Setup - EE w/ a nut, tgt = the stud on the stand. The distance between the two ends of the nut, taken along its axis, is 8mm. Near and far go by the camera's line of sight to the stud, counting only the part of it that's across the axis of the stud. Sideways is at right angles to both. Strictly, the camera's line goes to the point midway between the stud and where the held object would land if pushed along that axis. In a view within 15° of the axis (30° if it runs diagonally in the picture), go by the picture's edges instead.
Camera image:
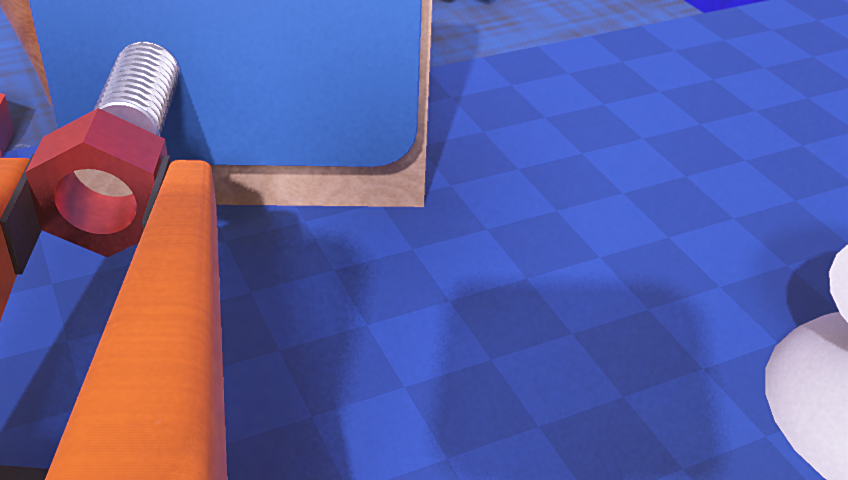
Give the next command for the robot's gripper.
It's lined up and straight, so push it straight on.

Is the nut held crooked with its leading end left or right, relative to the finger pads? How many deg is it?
0.2 degrees right
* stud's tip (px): (123, 131)
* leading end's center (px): (110, 165)
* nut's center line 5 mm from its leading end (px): (101, 186)
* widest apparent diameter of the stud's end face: 70 px
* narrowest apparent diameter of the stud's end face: 54 px
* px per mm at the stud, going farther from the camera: 5.7

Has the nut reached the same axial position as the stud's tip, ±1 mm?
no
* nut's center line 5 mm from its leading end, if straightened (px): (102, 186)
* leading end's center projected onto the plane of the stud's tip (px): (123, 131)
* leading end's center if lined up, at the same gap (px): (110, 166)
